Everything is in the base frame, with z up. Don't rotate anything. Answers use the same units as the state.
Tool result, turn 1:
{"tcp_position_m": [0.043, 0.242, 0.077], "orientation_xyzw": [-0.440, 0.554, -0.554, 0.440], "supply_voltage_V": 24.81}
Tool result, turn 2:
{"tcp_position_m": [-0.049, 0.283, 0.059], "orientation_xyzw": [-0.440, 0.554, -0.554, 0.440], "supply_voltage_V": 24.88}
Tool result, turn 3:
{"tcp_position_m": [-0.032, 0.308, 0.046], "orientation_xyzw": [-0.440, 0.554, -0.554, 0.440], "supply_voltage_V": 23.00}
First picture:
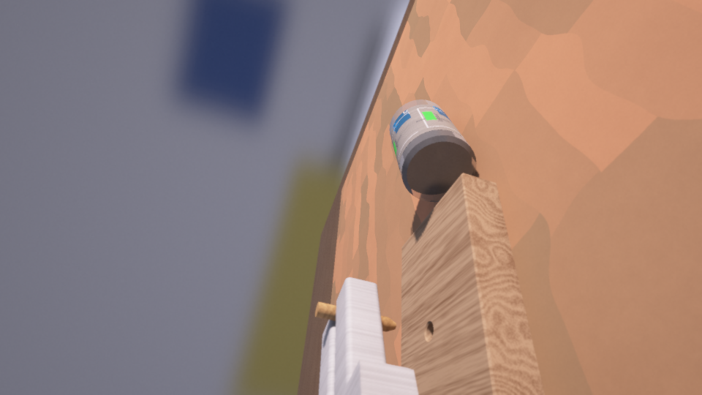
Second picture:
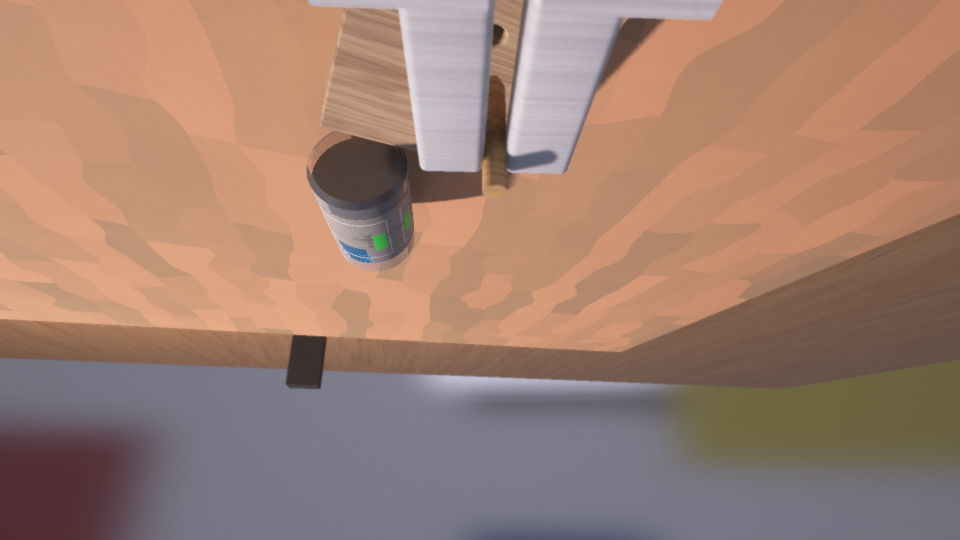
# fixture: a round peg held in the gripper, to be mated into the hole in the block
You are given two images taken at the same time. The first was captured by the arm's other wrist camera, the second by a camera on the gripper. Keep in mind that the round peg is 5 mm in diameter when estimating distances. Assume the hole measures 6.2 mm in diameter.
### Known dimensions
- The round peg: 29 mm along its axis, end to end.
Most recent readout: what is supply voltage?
23.00 V
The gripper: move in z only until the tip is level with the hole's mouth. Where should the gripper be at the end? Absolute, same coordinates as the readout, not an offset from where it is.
[-0.032, 0.308, 0.033]
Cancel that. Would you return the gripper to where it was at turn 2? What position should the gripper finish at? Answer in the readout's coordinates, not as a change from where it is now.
[-0.049, 0.283, 0.059]
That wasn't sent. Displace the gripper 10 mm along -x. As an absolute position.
[-0.042, 0.308, 0.046]
